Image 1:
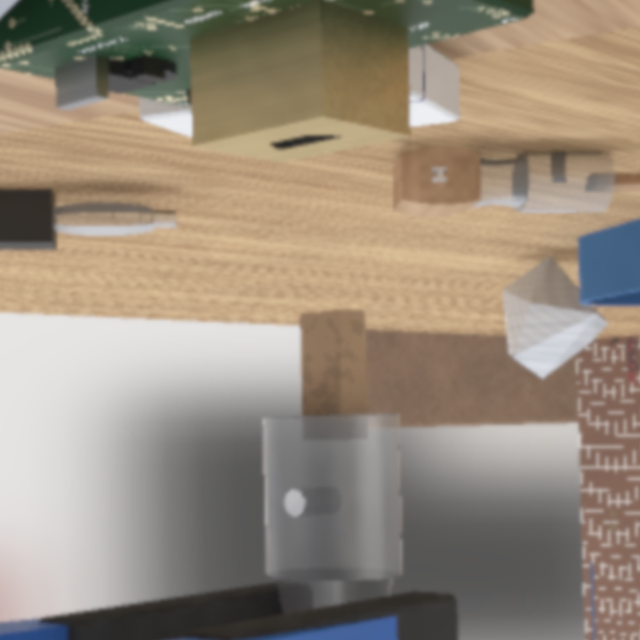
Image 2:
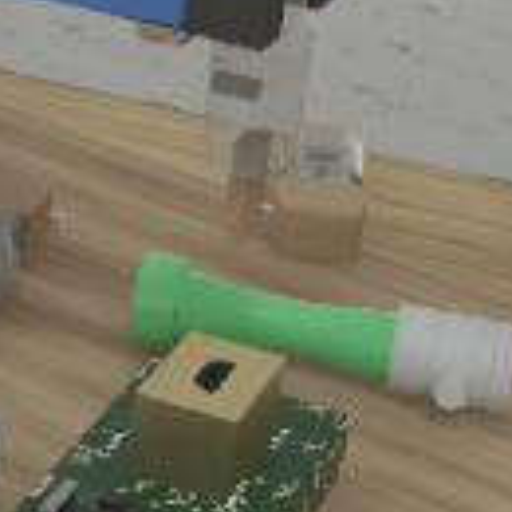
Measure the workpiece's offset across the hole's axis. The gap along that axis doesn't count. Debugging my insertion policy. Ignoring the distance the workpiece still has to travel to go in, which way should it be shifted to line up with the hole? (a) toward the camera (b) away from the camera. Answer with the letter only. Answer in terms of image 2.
a
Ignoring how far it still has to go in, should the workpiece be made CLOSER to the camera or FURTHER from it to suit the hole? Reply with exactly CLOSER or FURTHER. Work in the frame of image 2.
CLOSER
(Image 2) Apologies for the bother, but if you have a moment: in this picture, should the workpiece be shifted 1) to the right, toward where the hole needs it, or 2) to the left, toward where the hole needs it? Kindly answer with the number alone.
2
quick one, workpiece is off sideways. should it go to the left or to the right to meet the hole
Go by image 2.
to the left
